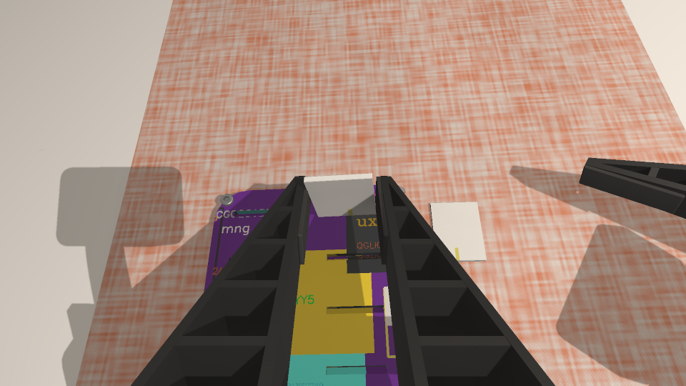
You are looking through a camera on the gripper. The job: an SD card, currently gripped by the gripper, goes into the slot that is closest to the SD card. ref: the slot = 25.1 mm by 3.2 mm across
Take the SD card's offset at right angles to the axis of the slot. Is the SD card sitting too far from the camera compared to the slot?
Yes

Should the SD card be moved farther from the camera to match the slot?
No

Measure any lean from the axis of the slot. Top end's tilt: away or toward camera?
toward

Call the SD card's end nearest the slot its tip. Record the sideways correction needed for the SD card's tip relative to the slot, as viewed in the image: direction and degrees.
Left, 2.7°
